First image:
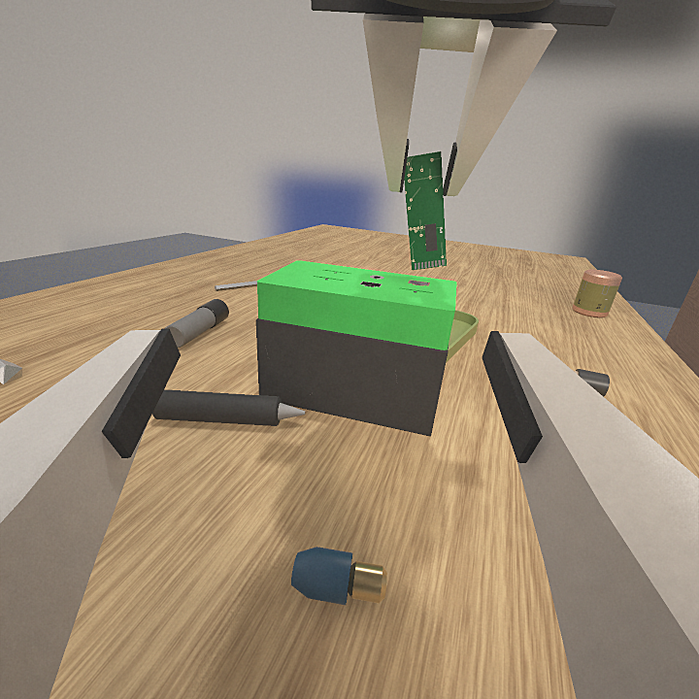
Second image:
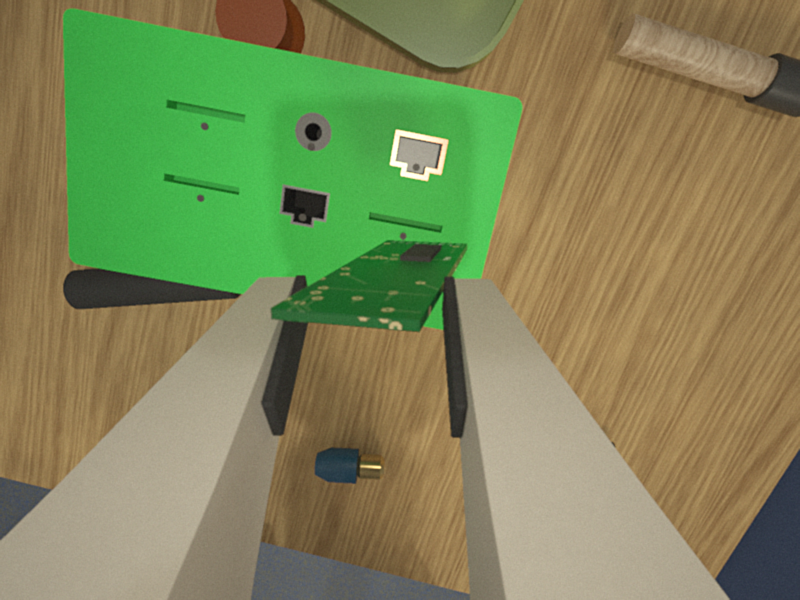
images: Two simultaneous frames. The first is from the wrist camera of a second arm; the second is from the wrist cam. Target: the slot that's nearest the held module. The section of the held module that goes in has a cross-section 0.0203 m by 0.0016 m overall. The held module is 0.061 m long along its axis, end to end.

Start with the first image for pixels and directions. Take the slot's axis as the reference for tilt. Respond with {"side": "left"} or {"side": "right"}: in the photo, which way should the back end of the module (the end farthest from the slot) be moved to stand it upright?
{"side": "right"}
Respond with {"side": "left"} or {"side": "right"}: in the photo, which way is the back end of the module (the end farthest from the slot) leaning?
{"side": "left"}
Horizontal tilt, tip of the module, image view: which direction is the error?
Right
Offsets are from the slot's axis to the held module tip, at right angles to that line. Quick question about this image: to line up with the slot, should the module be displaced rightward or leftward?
It should be displaced leftward.
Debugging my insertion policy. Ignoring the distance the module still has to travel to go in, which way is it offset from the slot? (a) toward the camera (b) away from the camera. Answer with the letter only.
a
